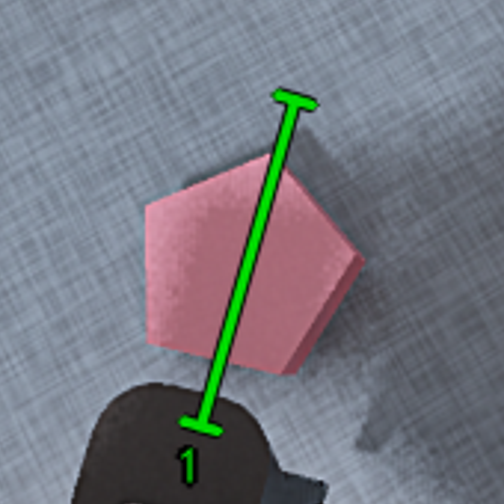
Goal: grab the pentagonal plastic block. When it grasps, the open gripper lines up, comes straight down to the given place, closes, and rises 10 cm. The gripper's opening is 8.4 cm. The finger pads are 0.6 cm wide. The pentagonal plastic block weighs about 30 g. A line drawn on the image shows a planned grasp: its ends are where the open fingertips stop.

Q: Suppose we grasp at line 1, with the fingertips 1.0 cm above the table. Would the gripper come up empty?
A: No.
